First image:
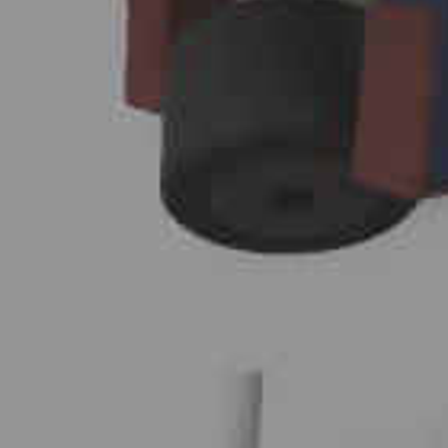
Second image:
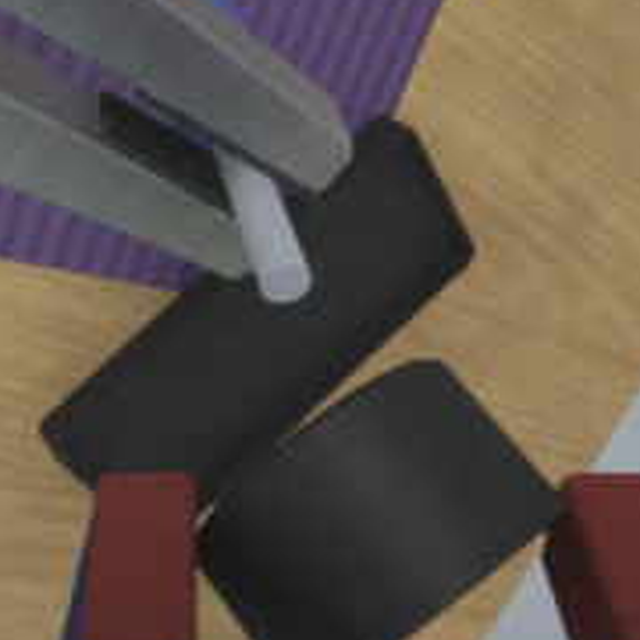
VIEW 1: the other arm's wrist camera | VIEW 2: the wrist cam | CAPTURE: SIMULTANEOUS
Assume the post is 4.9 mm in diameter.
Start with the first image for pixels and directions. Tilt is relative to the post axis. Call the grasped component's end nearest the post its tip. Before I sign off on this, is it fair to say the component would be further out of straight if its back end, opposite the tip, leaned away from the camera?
Yes
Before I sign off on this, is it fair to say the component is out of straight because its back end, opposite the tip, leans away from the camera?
Yes
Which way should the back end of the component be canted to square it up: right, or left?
It should be canted right.
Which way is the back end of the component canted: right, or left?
It's canted left.
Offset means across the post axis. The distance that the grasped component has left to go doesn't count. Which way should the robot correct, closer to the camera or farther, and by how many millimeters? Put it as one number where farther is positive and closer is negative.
-2.3 mm
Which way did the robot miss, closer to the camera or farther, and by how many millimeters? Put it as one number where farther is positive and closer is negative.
+2.3 mm
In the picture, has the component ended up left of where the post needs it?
No
